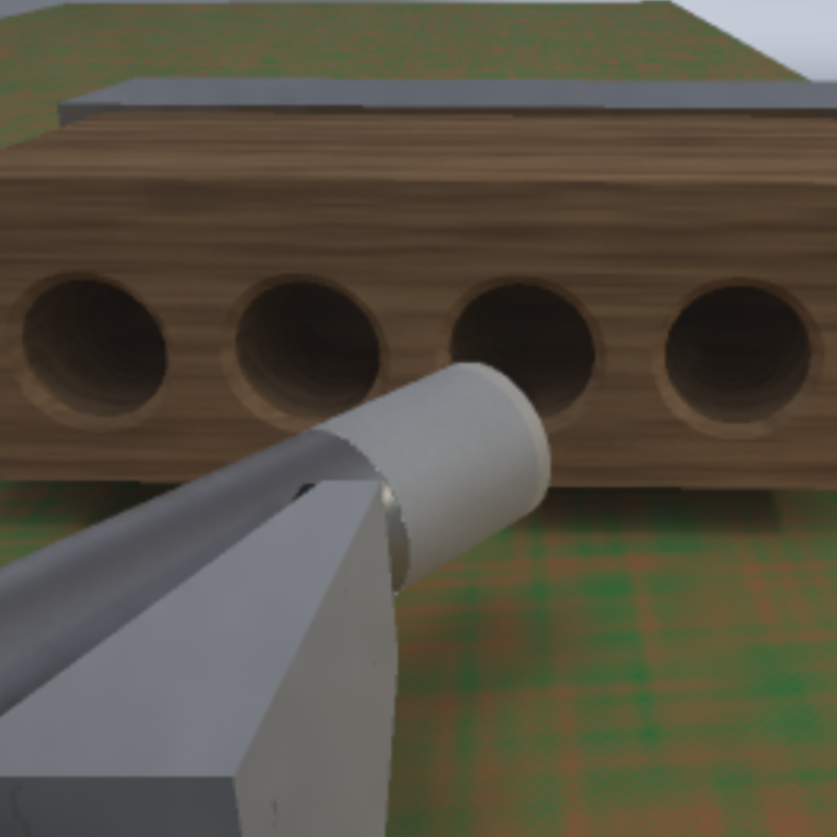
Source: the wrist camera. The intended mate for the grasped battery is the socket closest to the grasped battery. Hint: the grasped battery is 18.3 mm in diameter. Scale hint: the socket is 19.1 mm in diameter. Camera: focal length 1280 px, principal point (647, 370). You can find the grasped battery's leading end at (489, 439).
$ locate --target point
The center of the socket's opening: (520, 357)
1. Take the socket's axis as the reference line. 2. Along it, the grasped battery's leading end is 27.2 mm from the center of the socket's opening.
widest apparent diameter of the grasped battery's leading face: 166 px
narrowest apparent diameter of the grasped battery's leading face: 109 px
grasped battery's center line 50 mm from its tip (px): (69, 660)
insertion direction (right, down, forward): [0.02, -0.34, 0.94]
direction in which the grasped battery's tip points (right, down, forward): [0.59, -0.32, 0.75]
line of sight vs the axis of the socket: 21 deg
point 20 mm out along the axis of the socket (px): (501, 415)
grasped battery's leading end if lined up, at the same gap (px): (492, 440)
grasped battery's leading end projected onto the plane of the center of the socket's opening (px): (517, 357)
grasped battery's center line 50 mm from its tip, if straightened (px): (396, 707)
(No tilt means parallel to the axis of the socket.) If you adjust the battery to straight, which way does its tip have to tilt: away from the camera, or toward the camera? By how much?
Away from the camera, 16 degrees
